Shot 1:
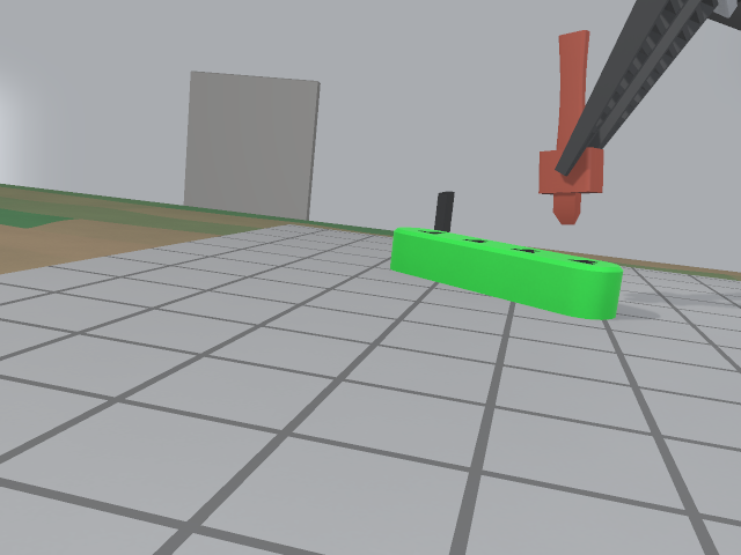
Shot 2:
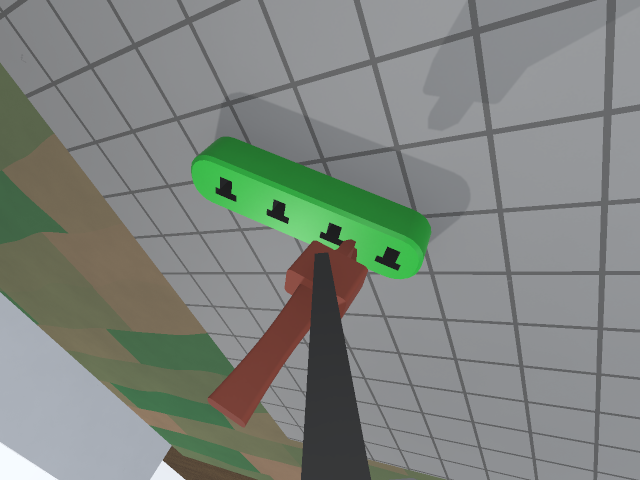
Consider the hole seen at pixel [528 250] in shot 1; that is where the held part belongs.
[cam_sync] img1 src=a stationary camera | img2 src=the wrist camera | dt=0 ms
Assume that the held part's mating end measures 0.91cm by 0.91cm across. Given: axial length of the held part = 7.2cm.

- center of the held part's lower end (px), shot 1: (569, 224)
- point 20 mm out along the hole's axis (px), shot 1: (535, 199)
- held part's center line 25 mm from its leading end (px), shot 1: (571, 159)
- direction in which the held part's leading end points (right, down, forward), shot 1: [0.00, 1.00, 0.07]
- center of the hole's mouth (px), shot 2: (333, 233)
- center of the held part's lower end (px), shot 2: (352, 244)
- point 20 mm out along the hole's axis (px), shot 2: (314, 266)
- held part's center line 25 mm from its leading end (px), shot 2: (318, 288)
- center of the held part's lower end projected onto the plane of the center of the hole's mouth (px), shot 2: (361, 225)
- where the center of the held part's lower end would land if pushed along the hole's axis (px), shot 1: (565, 254)
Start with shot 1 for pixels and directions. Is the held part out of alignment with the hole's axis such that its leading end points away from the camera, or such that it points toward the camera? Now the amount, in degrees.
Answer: toward, 4°
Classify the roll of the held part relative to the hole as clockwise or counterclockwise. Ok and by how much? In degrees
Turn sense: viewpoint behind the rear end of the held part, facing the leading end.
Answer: counterclockwise, 2°
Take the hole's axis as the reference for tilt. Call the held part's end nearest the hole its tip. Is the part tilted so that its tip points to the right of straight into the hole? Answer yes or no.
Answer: yes
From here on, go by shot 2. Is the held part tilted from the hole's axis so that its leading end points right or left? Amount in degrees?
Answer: right, 8°
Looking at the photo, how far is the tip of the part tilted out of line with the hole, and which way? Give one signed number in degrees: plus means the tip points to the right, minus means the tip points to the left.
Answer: 8°
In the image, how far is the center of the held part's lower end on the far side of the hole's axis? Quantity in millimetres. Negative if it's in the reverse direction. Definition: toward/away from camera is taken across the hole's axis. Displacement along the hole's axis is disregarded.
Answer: -11.6
